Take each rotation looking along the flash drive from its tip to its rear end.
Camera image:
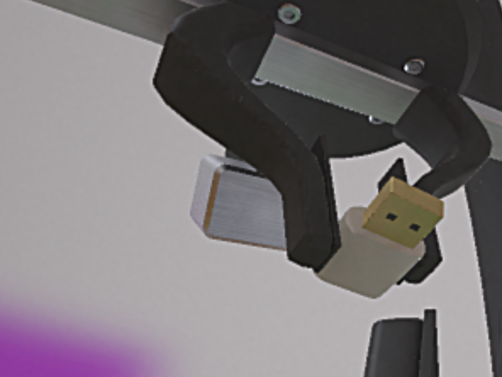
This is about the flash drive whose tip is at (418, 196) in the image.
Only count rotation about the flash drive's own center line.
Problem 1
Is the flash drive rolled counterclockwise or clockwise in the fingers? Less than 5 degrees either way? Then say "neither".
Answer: clockwise
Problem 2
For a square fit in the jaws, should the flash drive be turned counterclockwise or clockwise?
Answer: counterclockwise
